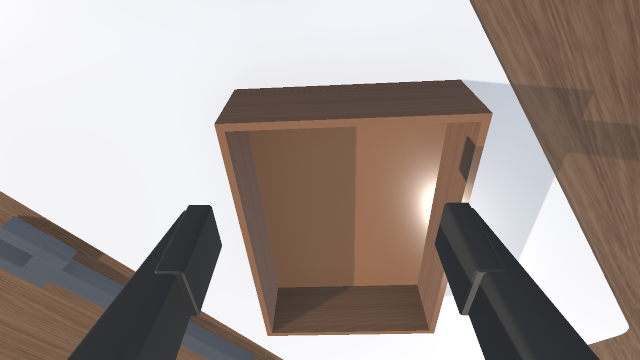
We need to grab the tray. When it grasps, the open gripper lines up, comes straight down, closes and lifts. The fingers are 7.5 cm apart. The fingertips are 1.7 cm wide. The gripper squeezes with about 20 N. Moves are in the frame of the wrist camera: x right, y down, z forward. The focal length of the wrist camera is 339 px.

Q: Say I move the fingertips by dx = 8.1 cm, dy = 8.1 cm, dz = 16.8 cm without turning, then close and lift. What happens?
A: A finger hits the tray on the way in.
